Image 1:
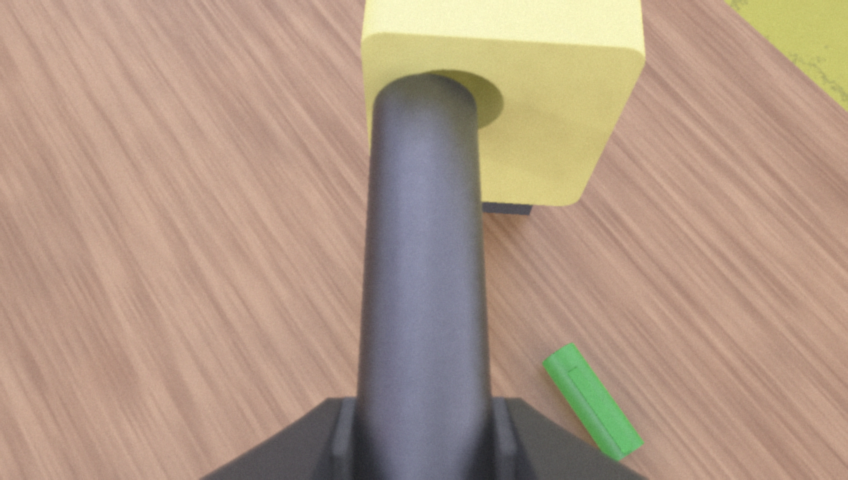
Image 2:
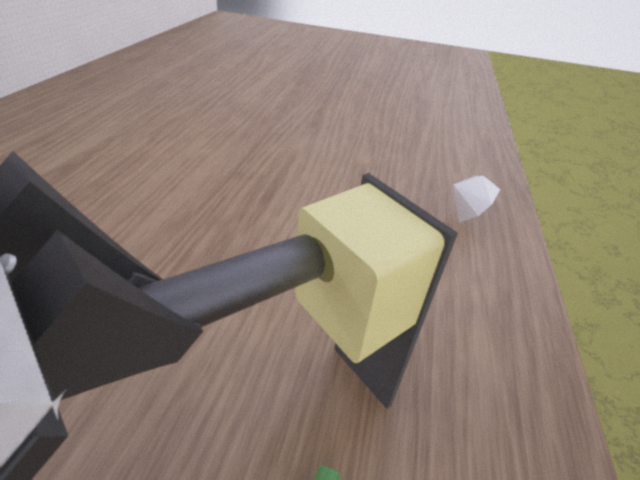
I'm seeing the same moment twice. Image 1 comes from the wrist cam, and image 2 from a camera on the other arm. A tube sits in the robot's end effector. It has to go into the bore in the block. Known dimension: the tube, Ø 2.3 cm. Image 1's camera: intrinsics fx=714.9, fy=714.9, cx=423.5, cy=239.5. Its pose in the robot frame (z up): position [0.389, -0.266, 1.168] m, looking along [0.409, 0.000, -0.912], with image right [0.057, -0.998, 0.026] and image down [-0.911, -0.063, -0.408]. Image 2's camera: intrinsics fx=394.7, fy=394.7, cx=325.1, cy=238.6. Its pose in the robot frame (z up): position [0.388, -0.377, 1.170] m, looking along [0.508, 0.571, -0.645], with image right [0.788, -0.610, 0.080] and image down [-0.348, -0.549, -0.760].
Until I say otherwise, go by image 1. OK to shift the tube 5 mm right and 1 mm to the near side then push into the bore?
Not yet. Swing the tube's back end 3° left and 9° to the far side, pivoting on its tip. Then make that move, and slide it straight in.

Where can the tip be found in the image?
(424,111)

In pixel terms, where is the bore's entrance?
(448,103)

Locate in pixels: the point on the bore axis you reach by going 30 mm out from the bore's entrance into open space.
(442,227)

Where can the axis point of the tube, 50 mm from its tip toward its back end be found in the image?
(424,316)

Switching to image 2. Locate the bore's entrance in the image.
(318,259)

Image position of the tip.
(309,256)

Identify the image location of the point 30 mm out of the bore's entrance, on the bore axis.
(266,284)

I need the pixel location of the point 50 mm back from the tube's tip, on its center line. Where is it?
(218,290)

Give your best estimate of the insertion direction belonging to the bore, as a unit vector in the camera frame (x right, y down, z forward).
[0.79, -0.35, 0.51]

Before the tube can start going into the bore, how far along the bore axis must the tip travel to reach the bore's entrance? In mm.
2 mm

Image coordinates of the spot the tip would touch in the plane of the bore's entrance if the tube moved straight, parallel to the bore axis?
(312,255)

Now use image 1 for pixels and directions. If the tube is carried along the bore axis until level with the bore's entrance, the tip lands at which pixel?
(425,104)

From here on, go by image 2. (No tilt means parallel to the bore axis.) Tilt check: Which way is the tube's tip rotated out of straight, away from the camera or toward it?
The tip is rotated 9° away from the camera.

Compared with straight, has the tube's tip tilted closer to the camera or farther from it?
Farther from the camera.
